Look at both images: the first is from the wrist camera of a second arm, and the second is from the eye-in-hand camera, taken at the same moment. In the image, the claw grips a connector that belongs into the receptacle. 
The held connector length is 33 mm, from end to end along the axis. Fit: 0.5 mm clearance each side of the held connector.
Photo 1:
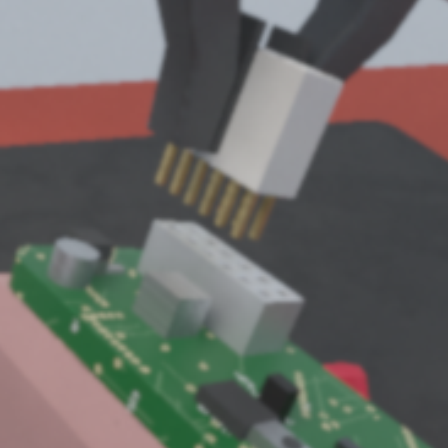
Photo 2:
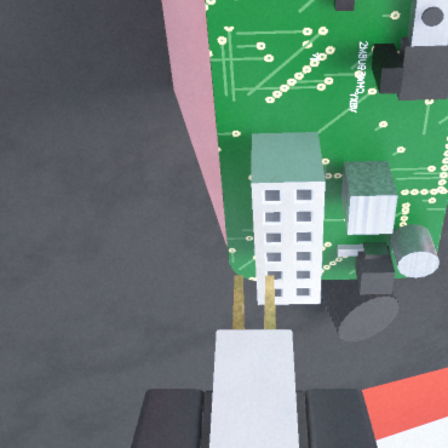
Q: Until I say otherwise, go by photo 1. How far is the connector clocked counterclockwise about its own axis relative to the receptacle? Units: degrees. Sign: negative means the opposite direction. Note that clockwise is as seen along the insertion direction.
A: -2
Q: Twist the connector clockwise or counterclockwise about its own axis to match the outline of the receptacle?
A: Counterclockwise
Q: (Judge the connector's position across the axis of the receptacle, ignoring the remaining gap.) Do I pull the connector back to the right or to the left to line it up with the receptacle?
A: right
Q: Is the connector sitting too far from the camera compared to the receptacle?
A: Yes
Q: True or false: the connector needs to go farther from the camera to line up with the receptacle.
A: False
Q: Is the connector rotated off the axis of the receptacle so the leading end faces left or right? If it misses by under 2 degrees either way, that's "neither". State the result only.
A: neither
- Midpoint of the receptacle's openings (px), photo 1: (226, 259)
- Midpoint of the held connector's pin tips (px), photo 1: (204, 209)
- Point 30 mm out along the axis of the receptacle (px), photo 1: (289, 106)
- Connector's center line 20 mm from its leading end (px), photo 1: (240, 116)
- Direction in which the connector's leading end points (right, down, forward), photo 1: [-0.35, 0.86, 0.37]
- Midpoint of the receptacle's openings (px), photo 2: (288, 248)
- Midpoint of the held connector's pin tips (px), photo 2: (254, 322)
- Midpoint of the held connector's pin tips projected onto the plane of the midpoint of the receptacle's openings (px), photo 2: (254, 302)
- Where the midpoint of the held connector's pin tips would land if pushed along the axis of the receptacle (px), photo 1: (199, 225)
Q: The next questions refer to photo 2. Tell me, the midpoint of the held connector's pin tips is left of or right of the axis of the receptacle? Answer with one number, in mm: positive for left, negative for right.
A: 6.3
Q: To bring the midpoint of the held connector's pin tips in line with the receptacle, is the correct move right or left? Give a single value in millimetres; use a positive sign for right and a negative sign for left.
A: 6.3
